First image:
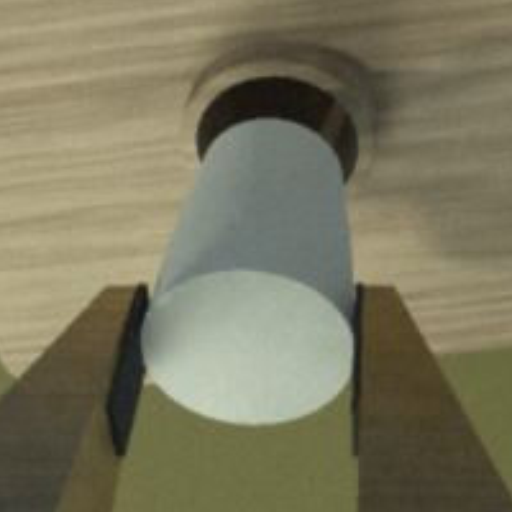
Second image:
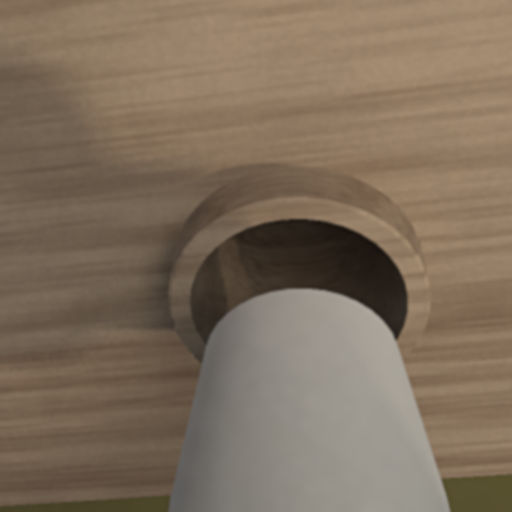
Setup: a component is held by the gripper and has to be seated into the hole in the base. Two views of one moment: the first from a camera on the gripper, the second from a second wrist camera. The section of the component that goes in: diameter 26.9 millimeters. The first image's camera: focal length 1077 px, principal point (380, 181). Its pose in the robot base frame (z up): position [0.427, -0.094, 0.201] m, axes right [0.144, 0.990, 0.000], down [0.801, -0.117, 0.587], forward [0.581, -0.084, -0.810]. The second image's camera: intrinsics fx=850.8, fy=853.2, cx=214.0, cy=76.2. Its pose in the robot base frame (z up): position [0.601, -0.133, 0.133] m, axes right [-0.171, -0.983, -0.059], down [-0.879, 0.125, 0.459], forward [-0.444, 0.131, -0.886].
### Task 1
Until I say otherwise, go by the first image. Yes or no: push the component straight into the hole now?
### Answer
Yes. It's lined up and straight, so push it straight in.
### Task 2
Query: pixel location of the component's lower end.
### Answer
(272, 177)
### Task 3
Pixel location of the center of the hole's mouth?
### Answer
(277, 146)
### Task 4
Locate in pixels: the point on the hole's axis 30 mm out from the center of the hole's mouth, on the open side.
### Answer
(261, 260)
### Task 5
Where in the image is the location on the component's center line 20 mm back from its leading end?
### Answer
(261, 256)
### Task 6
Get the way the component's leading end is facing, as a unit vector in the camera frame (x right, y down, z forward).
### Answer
[0.00, -0.59, 0.81]
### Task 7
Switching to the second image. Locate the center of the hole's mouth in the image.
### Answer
(298, 306)
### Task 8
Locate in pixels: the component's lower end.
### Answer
(301, 364)
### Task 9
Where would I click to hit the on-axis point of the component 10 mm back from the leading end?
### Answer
(304, 435)
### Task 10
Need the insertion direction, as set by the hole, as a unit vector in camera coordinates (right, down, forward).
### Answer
[0.06, -0.46, 0.89]
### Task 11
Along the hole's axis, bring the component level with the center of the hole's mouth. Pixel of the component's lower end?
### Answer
(299, 308)
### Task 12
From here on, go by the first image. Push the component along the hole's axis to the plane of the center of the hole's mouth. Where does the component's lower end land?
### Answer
(276, 145)
